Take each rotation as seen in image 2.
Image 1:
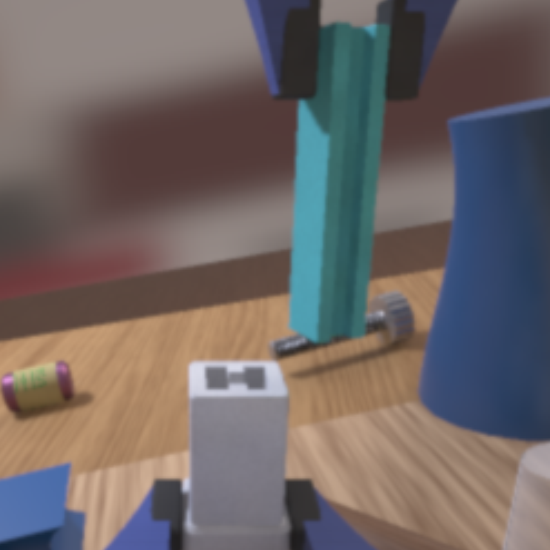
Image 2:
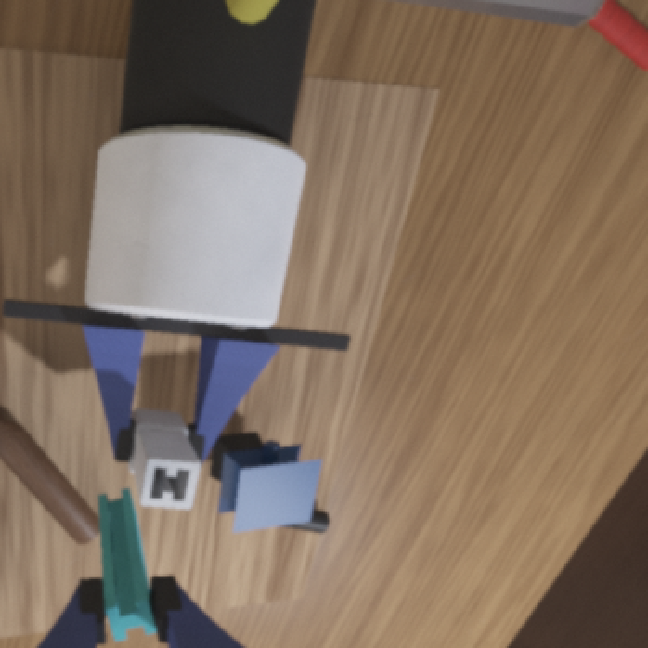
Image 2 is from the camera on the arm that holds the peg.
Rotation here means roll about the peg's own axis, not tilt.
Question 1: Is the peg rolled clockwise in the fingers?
No
